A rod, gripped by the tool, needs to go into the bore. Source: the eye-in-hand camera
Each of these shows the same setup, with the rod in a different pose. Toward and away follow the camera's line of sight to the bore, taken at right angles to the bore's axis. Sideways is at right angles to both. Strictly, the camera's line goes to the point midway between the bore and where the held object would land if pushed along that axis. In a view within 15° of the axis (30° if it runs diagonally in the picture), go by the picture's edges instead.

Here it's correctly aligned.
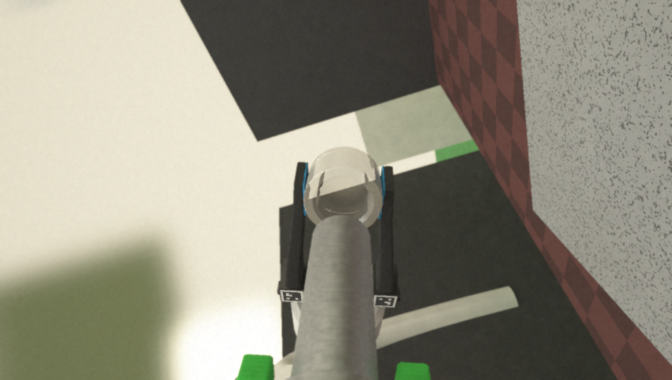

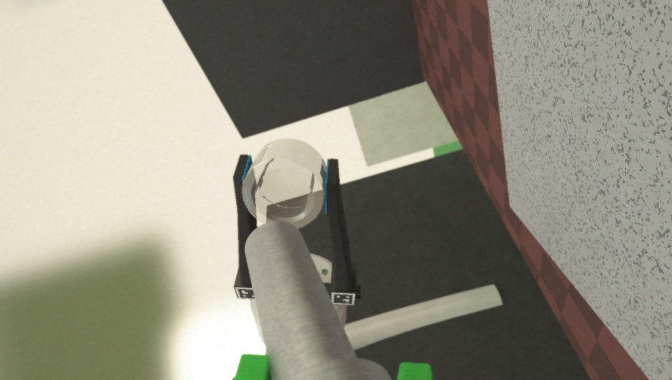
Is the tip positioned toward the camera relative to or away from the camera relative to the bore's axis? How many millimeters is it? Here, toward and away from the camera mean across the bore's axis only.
7.5 mm away
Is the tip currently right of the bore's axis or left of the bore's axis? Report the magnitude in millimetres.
2.0 mm right
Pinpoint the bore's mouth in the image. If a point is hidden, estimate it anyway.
x=282, y=196
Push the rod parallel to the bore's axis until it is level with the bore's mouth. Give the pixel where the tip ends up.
x=283, y=210
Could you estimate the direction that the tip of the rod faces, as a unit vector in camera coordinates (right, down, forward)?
[-0.31, -0.44, 0.84]

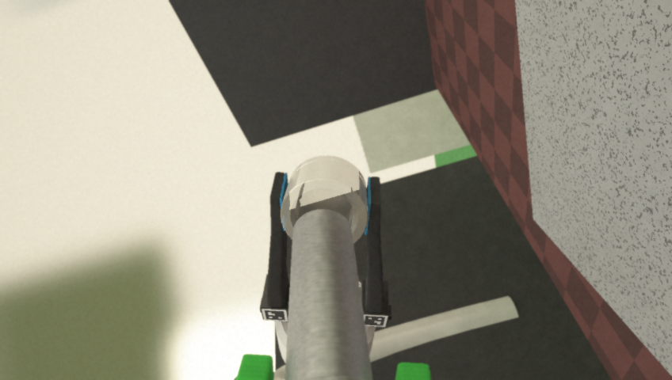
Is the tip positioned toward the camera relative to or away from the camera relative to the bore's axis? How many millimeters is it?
0.4 mm away
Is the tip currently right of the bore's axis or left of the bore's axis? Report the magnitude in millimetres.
0.1 mm left
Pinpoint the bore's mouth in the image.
x=324, y=217
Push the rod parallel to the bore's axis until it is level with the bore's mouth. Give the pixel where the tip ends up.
x=323, y=218
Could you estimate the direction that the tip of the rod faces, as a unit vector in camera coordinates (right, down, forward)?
[-0.06, -0.54, 0.84]

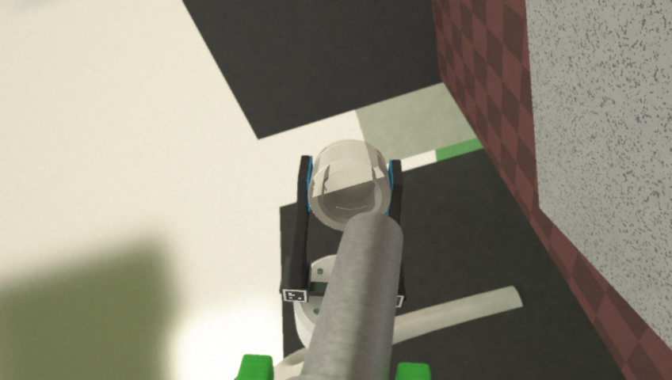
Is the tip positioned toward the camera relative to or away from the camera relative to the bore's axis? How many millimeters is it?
4.1 mm away
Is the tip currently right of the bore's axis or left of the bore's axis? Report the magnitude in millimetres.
10.3 mm right
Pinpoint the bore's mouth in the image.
x=349, y=197
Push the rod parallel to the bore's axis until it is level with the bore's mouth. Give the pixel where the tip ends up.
x=372, y=204
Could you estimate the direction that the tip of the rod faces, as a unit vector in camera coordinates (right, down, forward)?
[0.20, -0.53, 0.83]

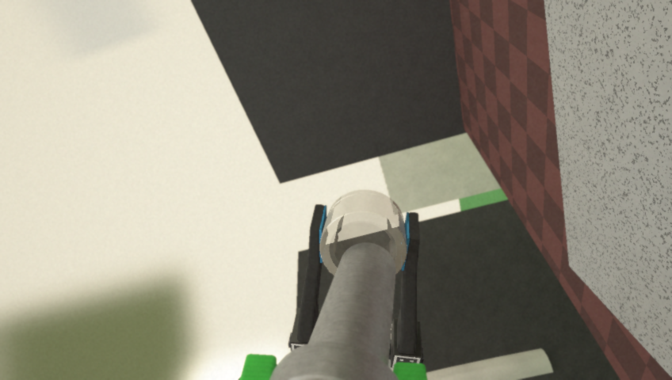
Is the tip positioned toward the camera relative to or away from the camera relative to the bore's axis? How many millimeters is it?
5.6 mm away
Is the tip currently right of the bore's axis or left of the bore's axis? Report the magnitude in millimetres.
2.8 mm right
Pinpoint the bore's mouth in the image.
x=362, y=250
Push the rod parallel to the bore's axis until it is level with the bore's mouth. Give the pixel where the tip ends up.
x=368, y=262
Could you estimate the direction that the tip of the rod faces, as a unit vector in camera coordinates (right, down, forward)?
[0.18, -0.27, 0.95]

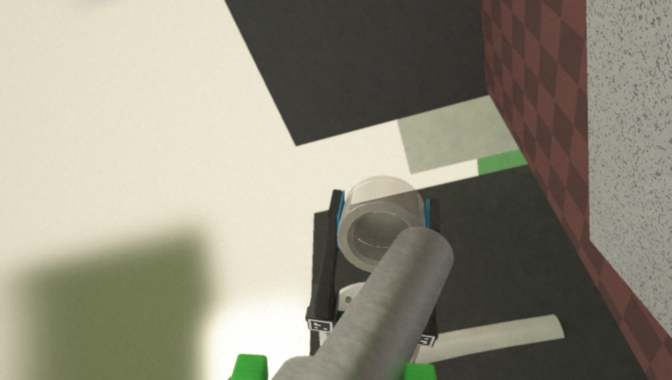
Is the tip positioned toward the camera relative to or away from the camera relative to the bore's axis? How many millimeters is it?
0.8 mm toward
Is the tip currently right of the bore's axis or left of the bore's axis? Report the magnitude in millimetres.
18.0 mm right
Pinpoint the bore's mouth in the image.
x=381, y=240
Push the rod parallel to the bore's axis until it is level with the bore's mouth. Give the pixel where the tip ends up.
x=424, y=239
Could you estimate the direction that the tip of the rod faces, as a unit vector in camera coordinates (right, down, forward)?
[0.47, -0.42, 0.77]

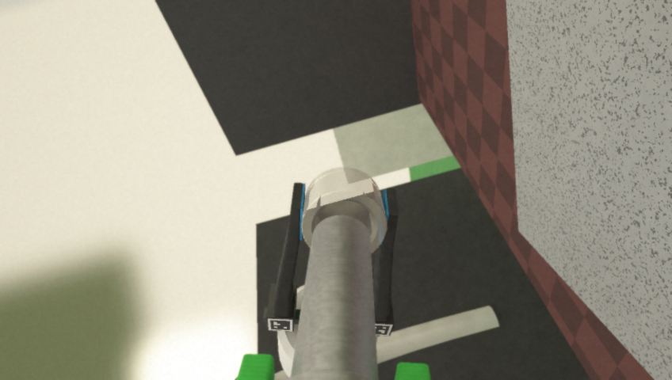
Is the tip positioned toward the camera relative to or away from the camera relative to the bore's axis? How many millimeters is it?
2.3 mm toward
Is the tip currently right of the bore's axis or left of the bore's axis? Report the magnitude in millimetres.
1.5 mm left
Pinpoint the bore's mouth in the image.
x=344, y=228
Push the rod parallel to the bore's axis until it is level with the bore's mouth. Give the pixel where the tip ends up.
x=340, y=223
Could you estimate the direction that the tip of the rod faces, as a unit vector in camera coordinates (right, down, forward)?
[0.04, -0.49, 0.87]

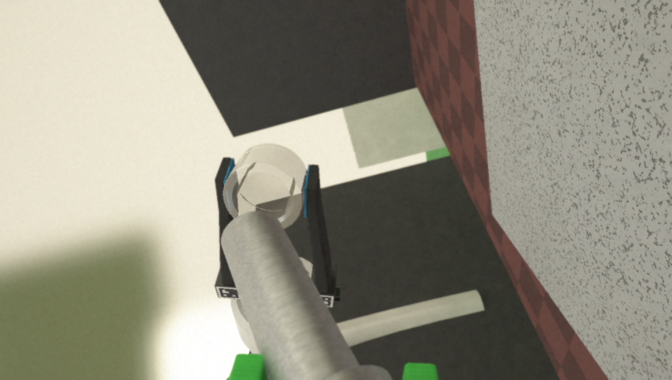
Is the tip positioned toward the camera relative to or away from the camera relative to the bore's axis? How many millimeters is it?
4.6 mm toward
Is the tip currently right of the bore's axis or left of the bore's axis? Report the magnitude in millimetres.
0.2 mm right
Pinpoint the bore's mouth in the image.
x=262, y=199
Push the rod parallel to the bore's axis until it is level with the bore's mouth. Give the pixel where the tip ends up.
x=266, y=192
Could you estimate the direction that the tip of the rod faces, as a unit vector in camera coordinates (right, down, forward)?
[-0.43, -0.53, 0.73]
